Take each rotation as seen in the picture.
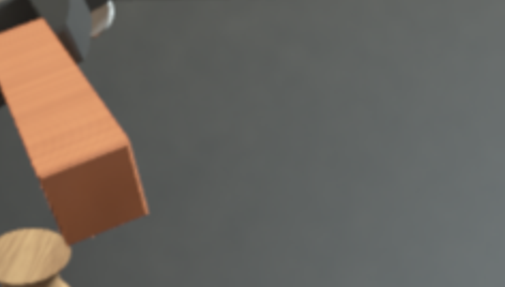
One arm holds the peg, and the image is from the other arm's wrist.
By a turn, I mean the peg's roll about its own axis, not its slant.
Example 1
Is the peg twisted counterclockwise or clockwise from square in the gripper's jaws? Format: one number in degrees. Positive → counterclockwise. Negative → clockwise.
-9
